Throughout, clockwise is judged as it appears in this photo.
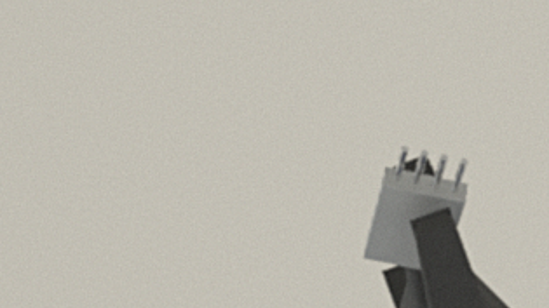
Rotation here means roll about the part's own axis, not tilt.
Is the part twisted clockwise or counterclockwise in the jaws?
clockwise
